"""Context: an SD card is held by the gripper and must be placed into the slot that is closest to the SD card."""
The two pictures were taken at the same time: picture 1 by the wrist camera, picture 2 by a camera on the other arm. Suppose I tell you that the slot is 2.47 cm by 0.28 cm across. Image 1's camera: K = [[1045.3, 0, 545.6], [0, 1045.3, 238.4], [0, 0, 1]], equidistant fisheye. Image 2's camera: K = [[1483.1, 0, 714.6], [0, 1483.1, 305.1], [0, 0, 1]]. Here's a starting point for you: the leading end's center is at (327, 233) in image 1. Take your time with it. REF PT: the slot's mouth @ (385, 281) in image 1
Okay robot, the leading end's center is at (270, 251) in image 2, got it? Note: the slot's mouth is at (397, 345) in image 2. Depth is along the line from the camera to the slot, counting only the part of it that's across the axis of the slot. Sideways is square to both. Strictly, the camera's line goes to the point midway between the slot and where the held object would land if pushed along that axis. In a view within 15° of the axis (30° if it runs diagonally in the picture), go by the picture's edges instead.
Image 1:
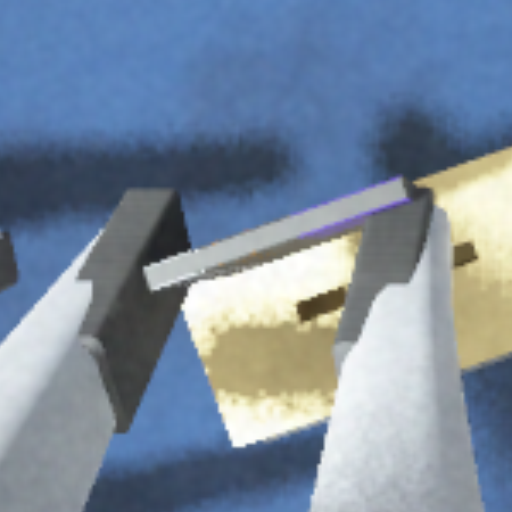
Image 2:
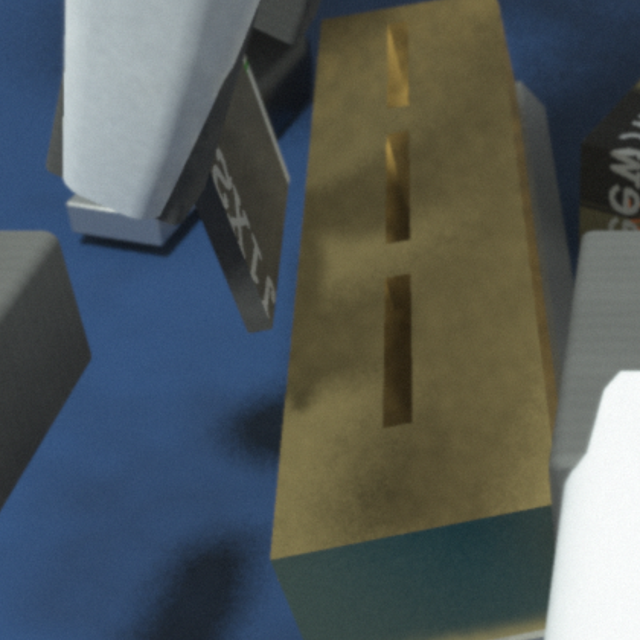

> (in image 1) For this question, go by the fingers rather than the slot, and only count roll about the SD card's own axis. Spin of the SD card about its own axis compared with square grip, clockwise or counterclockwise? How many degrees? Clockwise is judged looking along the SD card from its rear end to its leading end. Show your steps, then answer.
Across its leading end, its midline runs from (324, 224) to (330, 241)
Square in the fingers, that would run from (327, 224) to (327, 242)
So it's rolled about 19° counterclockwise
Answer: counterclockwise, 19 degrees
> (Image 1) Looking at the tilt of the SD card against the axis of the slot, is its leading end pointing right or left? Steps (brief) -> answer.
Leading end at (327, 233)
30 mm back along its center line: (276, 234)
If it were straight, that would be at (285, 238)
The difference has a component of 9.0 px left
At about 11.36 px/mm, that's 9.0 / 11.36 = 0.8 mm
Its rear end leans asin(0.8 / 30) = 2° that way, so its leading end points right
Answer: right
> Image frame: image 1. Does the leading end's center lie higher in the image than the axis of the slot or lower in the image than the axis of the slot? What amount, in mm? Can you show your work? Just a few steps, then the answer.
Leading end at (327, 233), slot at (385, 281)
Gap along the axis ≈ 15.6 mm
Pushed straight in, it lands at (341, 231)
Its miss has a component of 50.3 px up in the image
Scale that way ≈ 7.74 px/mm
Offset = 50.3 / 7.74 = 6.5 mm
Answer: higher, 6.5 mm
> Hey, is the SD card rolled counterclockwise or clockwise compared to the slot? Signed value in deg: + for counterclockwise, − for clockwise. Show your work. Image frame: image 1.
Across its leading end, its midline runs from (324, 224) to (330, 241)
Matched to the slot, that would run from (324, 224) to (330, 241)
So it's rolled about 0°
Answer: 0
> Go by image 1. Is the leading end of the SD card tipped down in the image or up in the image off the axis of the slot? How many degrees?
down, 1 degree
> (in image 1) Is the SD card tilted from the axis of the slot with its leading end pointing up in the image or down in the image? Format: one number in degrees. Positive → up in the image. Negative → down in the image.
-1
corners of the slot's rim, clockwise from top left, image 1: (293, 303), (471, 239), (479, 259), (301, 323)
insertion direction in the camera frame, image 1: [-0.09, -0.02, 1.00]
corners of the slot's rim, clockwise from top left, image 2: (384, 278), (410, 273), (412, 422), (383, 428)
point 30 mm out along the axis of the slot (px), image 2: (318, 81)
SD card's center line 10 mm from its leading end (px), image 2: (235, 160)
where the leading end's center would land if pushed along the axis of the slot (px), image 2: (316, 381)
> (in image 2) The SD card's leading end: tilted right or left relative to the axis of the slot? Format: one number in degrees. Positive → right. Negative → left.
+1
